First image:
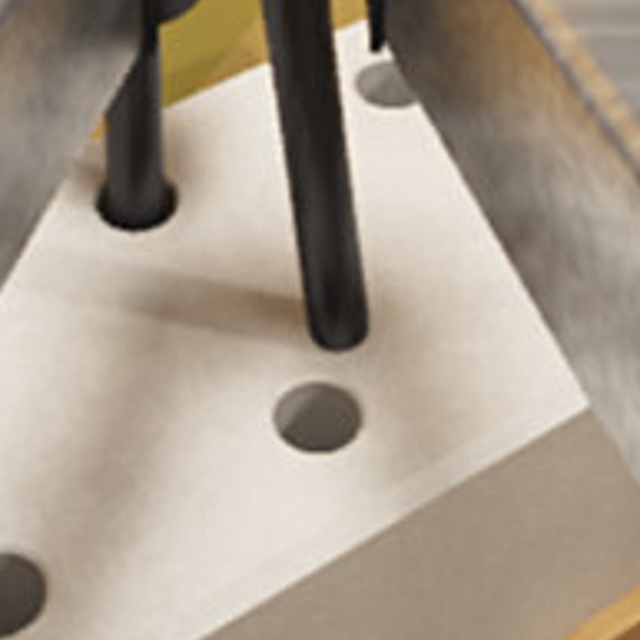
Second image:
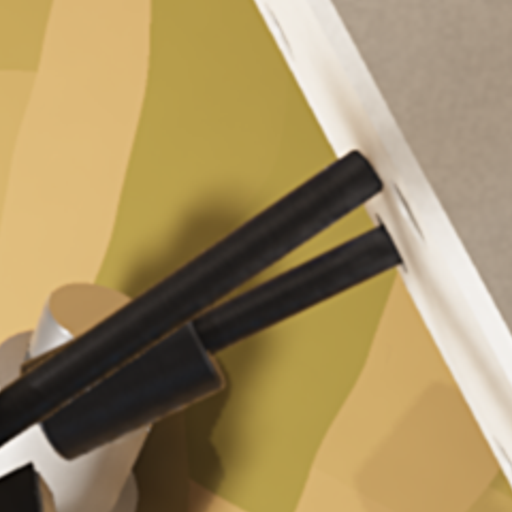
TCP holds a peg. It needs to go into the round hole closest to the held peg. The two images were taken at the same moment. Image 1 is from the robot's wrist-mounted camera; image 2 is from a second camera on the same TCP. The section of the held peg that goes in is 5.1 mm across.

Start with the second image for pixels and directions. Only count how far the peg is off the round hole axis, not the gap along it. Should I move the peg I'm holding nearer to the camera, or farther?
I should move it nearer.
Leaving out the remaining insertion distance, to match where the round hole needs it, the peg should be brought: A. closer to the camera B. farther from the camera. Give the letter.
A
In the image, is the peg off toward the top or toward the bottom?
Top
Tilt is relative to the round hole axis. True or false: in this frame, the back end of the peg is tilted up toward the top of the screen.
False
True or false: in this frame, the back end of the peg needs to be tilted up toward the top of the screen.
True
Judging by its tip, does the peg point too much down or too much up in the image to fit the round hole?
up
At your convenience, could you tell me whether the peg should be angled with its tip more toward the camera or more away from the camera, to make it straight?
Toward
